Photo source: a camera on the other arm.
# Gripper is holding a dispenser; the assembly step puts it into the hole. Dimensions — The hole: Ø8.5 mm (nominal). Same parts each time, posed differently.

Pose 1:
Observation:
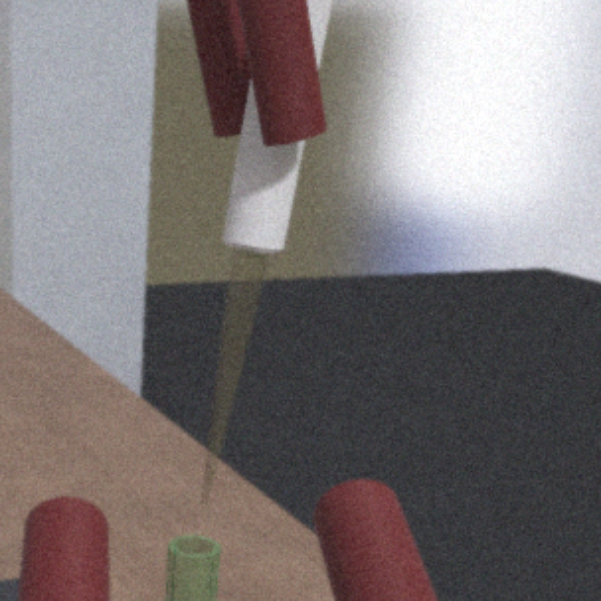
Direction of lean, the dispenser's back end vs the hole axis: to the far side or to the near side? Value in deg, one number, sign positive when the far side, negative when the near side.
3
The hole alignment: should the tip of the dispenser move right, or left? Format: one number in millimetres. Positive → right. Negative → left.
-1.5
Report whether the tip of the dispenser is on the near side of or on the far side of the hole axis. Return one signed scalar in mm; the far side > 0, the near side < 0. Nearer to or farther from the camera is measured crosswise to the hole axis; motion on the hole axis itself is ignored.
-0.9
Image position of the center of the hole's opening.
(194, 546)
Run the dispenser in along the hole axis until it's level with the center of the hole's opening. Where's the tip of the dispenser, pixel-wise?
(201, 548)
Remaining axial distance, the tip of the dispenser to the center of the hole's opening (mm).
10.5 mm

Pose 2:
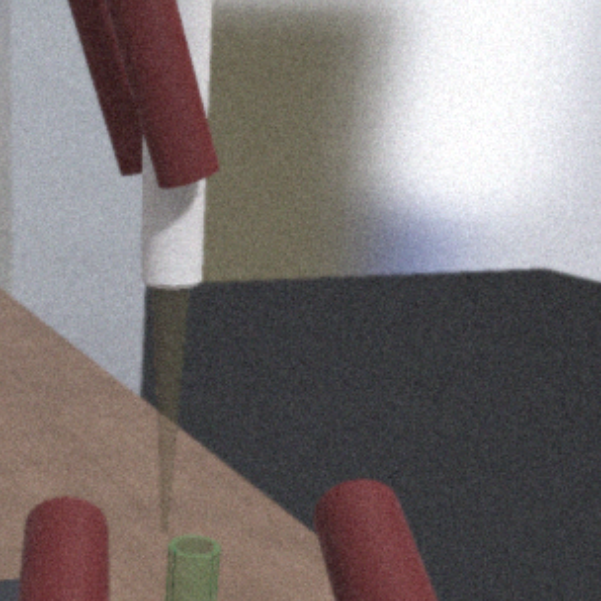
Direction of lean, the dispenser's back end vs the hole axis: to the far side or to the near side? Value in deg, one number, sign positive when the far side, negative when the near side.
-1
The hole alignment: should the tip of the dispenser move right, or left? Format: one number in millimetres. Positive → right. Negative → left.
6.6
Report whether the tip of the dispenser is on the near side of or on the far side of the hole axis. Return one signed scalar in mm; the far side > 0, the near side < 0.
0.4
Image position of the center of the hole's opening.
(194, 546)
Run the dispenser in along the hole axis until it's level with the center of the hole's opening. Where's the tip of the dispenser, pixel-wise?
(164, 543)
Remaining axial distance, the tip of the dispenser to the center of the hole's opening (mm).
2.9 mm

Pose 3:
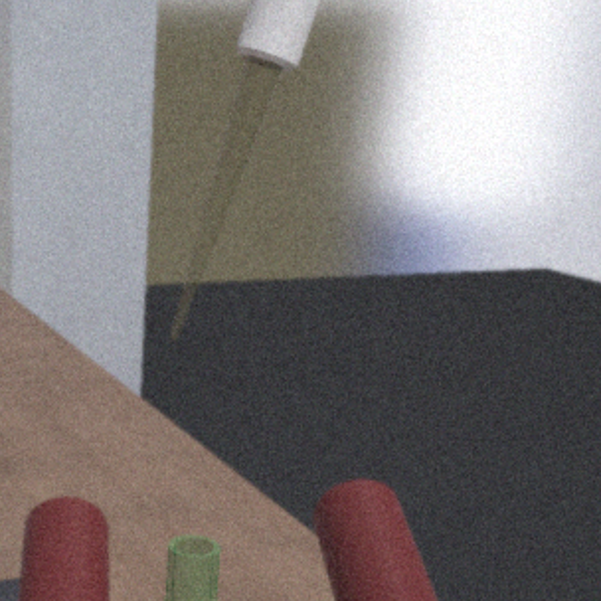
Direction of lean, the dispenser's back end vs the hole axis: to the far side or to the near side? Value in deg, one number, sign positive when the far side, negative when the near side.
6
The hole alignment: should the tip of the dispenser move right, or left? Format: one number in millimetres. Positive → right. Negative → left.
7.0
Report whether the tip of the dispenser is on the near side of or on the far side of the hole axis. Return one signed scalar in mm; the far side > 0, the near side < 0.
0.2
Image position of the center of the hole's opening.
(194, 546)
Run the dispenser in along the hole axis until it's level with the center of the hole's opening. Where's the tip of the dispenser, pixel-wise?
(161, 543)
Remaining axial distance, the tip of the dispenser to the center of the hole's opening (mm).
45.3 mm

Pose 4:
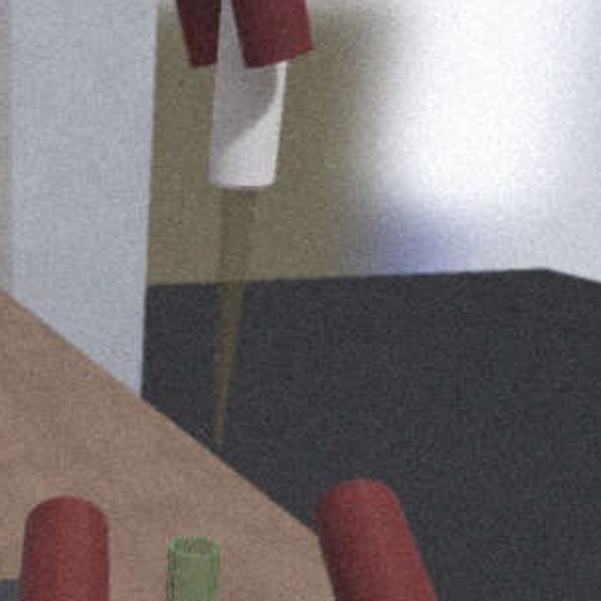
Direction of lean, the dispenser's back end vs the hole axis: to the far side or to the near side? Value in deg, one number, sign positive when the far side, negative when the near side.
-7
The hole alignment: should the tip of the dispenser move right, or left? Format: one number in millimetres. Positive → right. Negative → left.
-3.2
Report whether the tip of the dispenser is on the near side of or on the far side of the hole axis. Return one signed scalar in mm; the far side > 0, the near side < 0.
1.1
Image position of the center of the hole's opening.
(194, 546)
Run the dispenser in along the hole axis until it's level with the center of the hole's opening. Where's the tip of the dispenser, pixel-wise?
(209, 545)
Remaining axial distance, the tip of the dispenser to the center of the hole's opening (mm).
23.1 mm

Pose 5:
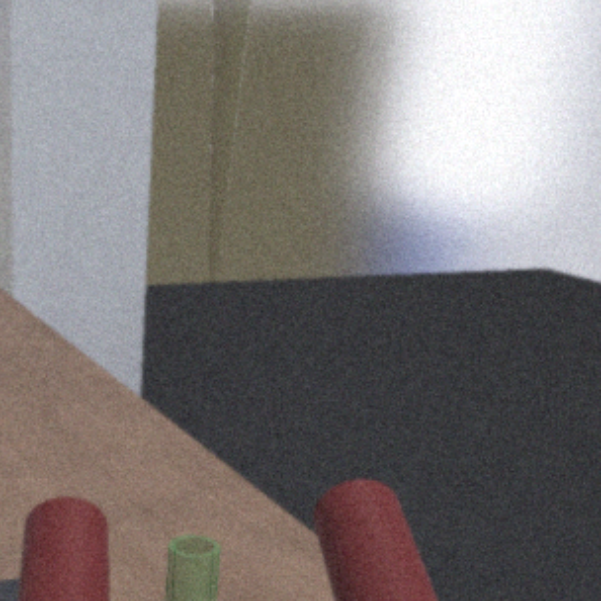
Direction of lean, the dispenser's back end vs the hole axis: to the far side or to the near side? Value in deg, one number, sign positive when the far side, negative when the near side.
0
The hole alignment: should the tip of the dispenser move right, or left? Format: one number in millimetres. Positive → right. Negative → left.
0.0
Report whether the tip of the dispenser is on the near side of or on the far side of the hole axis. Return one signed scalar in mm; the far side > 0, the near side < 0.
0.0
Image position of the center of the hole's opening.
(194, 546)
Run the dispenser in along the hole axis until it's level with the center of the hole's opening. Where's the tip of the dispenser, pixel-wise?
(194, 546)
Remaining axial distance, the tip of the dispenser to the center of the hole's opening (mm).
57.1 mm

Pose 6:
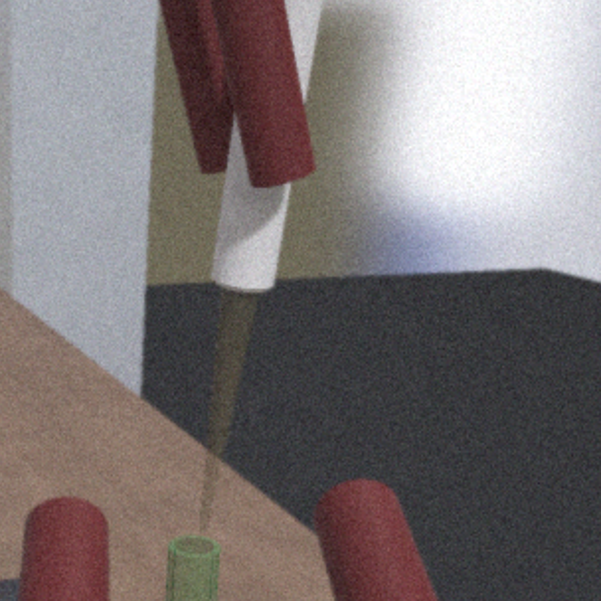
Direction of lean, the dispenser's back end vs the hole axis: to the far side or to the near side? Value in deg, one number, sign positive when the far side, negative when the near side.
-3
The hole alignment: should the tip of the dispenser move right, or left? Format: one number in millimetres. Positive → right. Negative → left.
-1.5
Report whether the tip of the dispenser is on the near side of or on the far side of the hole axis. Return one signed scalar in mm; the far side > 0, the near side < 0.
-1.5
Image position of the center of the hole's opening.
(194, 546)
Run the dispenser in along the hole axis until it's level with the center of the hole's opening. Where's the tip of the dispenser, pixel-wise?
(201, 549)
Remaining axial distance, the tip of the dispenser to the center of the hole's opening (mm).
4.4 mm

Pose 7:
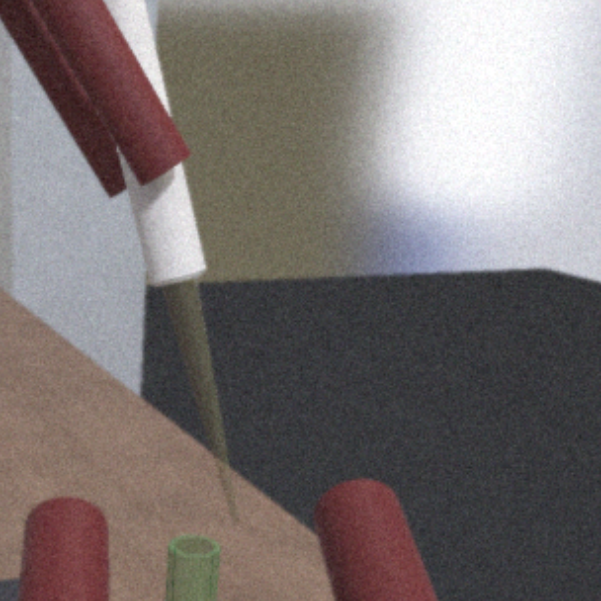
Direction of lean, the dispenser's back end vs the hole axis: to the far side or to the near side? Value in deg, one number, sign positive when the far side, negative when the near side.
6
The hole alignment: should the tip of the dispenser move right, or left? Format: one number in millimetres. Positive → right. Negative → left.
-8.6
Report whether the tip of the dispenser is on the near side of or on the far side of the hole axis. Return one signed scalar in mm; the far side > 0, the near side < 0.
4.7
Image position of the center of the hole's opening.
(194, 546)
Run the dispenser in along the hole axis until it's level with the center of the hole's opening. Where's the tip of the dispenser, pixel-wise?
(234, 540)
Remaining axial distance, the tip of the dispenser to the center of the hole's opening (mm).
4.3 mm

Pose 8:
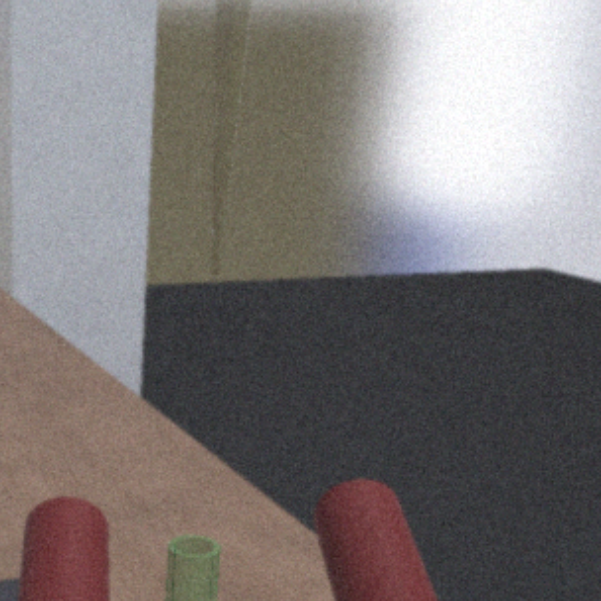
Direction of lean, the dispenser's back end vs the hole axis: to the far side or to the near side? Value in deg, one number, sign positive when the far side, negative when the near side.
0
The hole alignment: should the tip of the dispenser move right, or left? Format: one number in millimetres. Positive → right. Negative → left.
-0.3
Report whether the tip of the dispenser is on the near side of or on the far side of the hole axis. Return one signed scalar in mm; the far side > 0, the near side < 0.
5.3
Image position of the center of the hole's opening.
(194, 546)
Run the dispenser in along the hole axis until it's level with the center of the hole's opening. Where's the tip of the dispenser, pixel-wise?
(196, 535)
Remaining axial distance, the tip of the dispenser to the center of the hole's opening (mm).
57.6 mm
